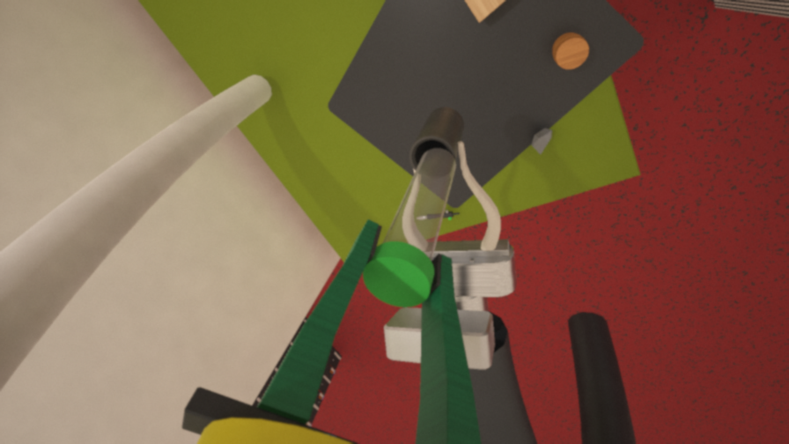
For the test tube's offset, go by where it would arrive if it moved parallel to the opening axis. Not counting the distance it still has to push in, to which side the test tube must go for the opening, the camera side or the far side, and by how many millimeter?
To the camera side, 2.4 mm.

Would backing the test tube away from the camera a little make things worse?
Yes

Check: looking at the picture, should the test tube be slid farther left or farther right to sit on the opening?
Farther left
